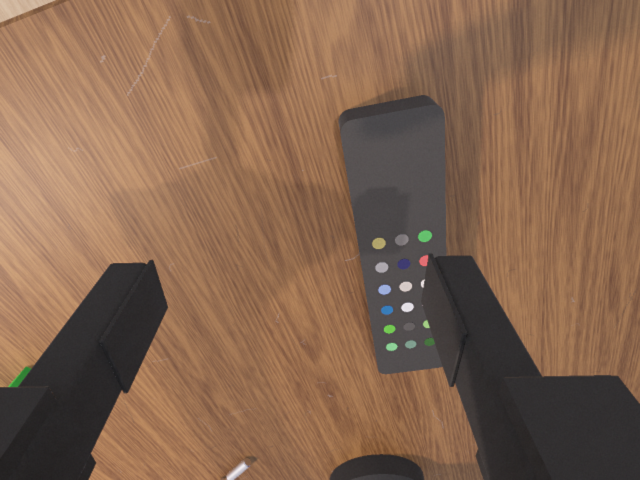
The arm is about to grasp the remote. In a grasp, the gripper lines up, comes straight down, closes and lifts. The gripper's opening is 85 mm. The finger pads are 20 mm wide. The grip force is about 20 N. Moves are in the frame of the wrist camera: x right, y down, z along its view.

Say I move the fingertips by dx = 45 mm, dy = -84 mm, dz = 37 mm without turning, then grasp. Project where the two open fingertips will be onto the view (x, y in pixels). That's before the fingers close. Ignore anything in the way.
(304, 73) and (506, 68)

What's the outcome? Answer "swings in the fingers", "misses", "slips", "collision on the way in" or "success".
misses
